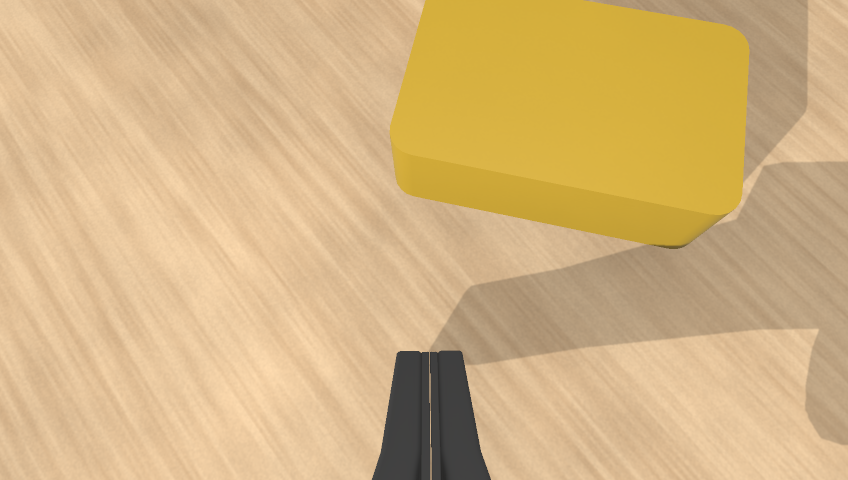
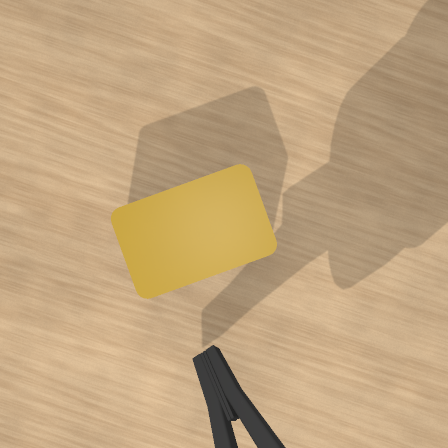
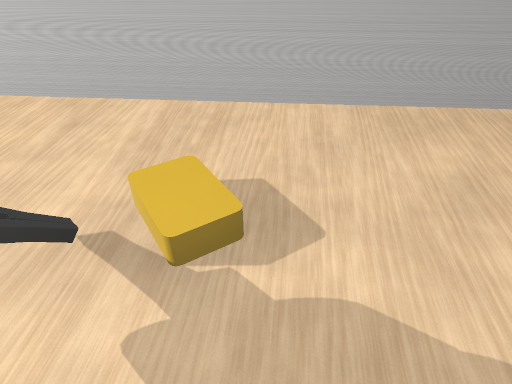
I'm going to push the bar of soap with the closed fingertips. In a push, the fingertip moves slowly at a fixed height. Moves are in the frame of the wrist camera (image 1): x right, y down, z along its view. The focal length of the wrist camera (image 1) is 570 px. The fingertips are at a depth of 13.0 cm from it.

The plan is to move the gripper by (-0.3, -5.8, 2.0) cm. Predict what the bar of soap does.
It slides, and turns clockwise by about 20° (seen from above).

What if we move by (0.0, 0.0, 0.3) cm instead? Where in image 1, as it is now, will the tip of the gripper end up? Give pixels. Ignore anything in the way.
(429, 365)

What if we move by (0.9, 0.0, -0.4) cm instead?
(470, 372)
